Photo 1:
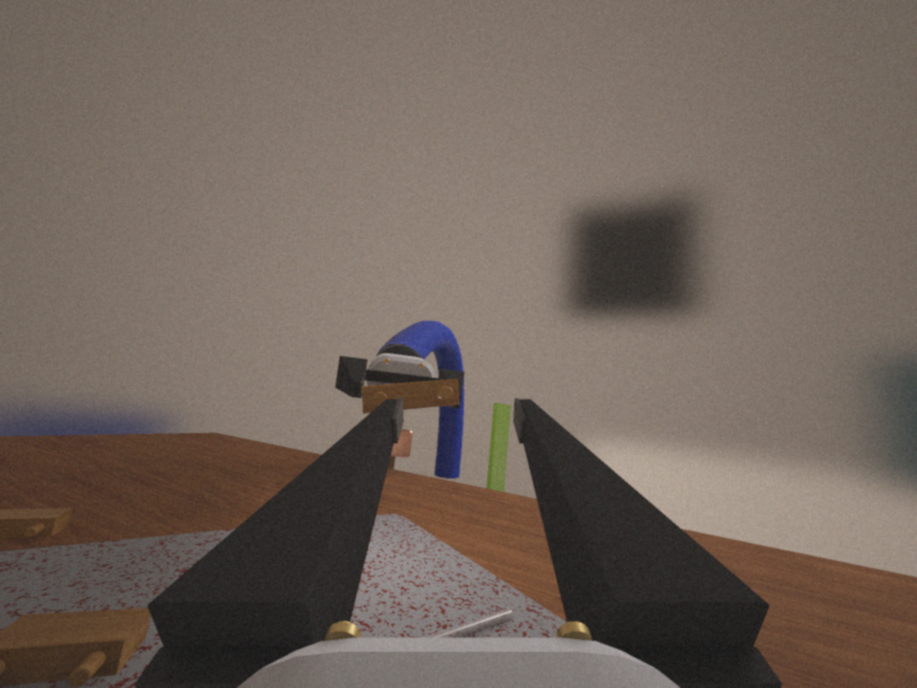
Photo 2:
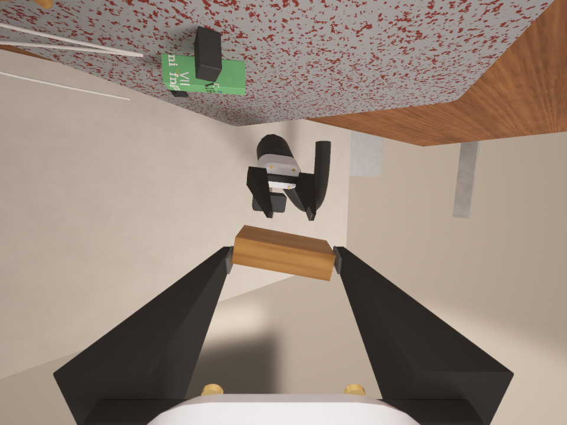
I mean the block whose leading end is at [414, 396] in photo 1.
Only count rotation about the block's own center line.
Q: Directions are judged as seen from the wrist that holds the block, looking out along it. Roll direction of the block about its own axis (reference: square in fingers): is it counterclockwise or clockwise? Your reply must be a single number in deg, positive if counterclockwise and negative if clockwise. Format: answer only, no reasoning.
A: -11
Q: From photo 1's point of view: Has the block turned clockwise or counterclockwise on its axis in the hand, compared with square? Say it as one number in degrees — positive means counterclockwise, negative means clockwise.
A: 11
